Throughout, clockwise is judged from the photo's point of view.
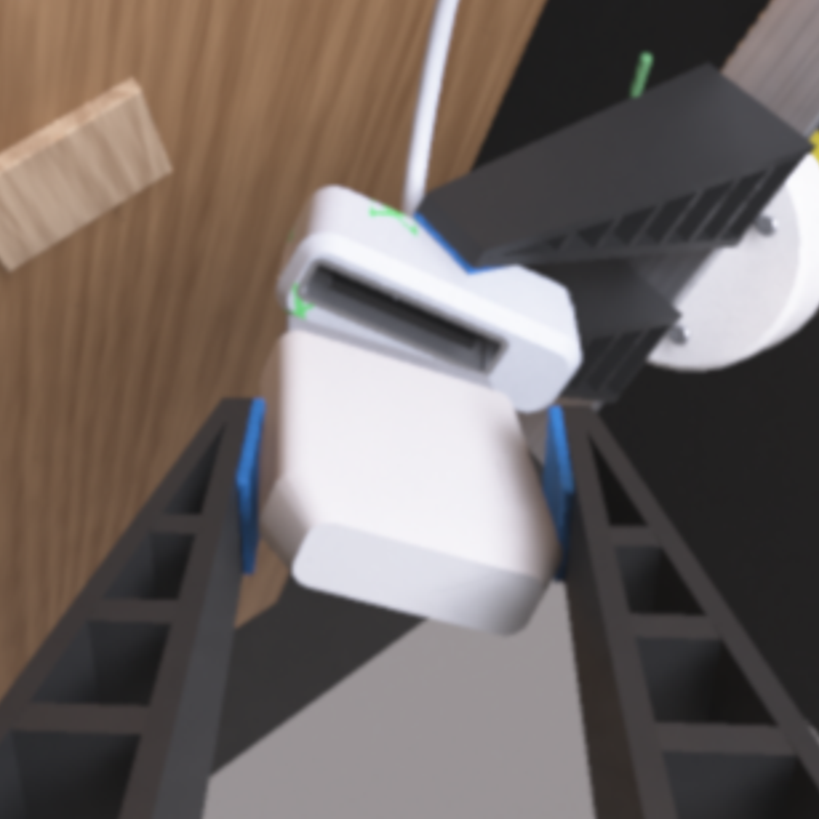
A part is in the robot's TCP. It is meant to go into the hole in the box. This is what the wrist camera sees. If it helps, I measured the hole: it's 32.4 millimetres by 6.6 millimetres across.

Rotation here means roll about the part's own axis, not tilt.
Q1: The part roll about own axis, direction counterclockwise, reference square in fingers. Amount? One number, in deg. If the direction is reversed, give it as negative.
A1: -22
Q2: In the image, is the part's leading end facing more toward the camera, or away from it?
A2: Away
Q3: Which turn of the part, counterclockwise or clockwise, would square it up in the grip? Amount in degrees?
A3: Counterclockwise, 22 degrees
